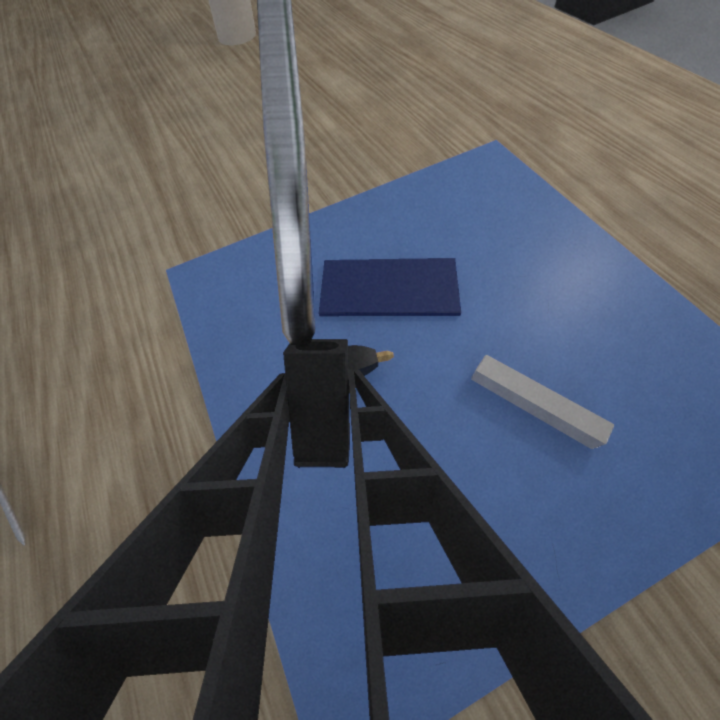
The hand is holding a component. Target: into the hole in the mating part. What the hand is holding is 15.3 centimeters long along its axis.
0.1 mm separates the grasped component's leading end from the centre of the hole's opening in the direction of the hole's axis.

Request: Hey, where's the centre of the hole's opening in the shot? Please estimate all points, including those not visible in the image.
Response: (317, 345)
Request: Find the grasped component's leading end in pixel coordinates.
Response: (300, 343)
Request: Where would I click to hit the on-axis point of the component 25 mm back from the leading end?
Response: (293, 260)
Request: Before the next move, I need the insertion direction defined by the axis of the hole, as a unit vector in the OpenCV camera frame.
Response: [0.01, 0.93, 0.36]
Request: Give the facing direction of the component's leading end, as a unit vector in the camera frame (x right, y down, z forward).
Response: [0.01, 0.93, 0.36]
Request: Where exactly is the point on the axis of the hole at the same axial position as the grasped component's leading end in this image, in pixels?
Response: (317, 345)
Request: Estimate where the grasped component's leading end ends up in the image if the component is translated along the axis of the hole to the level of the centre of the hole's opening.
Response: (300, 343)
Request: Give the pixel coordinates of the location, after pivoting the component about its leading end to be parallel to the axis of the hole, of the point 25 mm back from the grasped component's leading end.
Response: (293, 260)
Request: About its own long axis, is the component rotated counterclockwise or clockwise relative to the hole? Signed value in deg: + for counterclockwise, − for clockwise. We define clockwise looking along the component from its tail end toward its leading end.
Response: 0
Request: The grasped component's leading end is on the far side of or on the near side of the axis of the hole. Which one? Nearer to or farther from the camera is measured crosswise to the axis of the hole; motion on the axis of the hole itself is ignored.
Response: far side
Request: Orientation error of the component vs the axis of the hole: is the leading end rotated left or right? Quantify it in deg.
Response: 0 degrees
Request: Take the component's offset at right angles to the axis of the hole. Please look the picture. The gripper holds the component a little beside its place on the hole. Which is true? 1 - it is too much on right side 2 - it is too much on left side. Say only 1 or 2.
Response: 2
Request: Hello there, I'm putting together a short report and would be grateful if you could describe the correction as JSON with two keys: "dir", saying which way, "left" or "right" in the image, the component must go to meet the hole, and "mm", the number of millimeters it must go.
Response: {"dir": "right", "mm": 5.2}
